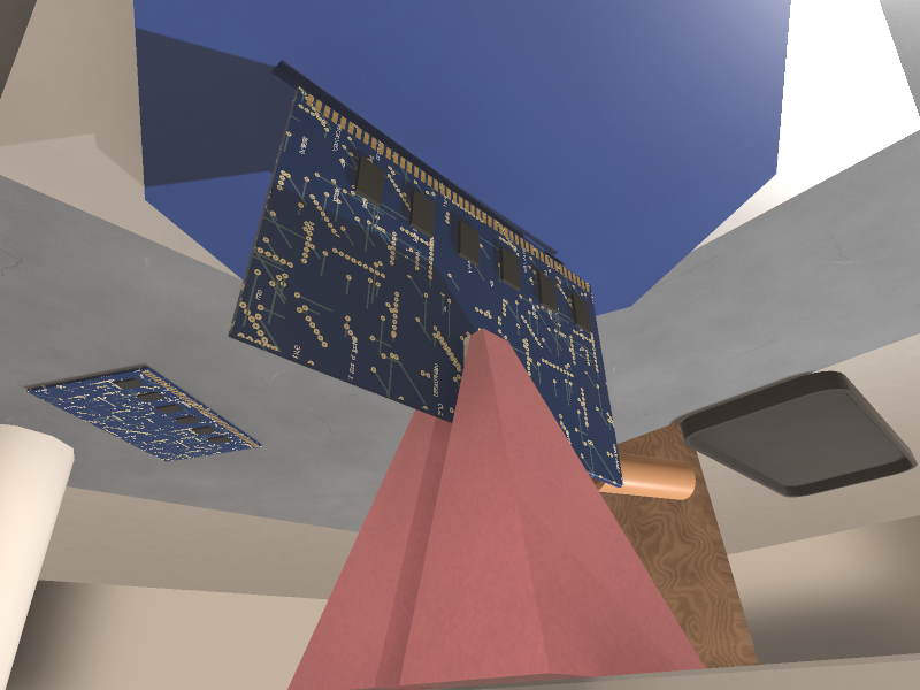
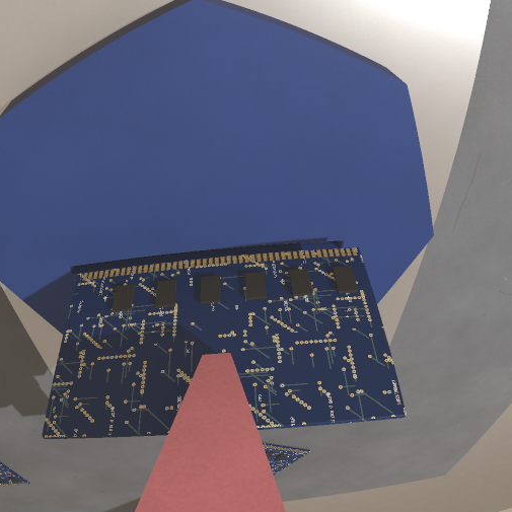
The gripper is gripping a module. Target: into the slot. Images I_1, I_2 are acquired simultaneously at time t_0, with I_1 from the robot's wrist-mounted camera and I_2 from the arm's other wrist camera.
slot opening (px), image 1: (446, 188)
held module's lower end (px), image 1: (469, 204)
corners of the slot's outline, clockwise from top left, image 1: (282, 62), (563, 264), (553, 270), (272, 75)
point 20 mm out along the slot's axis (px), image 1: (450, 245)
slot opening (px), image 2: (205, 255)
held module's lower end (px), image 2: (215, 258)
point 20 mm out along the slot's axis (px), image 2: (209, 295)
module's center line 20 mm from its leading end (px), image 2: (216, 302)
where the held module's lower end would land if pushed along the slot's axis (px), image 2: (213, 244)
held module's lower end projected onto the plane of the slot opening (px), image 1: (467, 184)
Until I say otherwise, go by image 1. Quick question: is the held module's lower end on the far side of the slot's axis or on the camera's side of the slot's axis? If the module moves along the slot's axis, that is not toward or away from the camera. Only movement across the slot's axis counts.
camera's side
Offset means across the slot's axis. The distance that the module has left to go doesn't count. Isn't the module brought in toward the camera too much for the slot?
Yes
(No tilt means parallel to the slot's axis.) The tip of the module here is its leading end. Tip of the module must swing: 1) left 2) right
1
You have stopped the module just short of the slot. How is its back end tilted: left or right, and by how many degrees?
Left, 3.3°
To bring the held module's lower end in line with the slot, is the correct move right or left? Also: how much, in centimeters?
0.55 cm left
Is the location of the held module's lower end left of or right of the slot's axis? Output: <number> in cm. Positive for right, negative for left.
0.55
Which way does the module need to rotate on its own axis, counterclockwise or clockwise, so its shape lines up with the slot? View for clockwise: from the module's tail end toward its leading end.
clockwise
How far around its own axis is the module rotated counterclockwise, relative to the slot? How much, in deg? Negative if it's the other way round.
3.7
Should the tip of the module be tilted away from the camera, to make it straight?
No
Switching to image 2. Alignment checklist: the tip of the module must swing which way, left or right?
left
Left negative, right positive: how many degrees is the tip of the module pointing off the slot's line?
3.9°
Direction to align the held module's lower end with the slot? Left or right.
left
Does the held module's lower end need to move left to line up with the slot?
yes
